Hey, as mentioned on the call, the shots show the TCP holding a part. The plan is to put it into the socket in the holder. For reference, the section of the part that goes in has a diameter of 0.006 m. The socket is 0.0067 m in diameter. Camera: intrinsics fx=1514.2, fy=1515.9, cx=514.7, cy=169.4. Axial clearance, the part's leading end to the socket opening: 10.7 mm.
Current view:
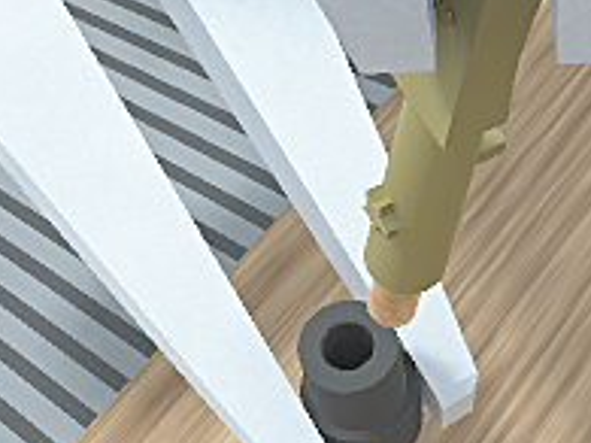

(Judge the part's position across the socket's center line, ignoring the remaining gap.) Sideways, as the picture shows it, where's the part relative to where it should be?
Too far right

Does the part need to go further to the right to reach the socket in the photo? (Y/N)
N

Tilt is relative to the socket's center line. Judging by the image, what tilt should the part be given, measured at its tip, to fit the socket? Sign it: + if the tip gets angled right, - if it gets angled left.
12.7°

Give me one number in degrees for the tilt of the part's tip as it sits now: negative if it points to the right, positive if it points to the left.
+12.7°
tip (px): (391, 306)
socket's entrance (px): (347, 345)
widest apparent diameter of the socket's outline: 53 px
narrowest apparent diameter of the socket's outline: 47 px
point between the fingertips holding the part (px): (493, 24)
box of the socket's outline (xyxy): [322, 321, 373, 369]
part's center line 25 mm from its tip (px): (422, 197)
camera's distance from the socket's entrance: 19.5 cm
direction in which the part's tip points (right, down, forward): [-0.20, 0.54, 0.82]
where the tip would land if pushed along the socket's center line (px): (399, 343)
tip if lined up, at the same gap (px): (337, 308)
